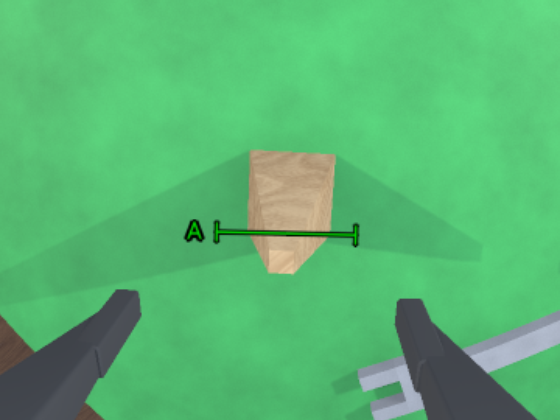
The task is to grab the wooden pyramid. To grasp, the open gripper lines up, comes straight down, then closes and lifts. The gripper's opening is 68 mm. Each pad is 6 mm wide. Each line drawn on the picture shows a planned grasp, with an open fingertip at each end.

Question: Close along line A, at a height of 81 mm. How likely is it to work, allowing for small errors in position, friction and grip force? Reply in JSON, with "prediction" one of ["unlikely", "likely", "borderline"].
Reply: {"prediction": "likely"}
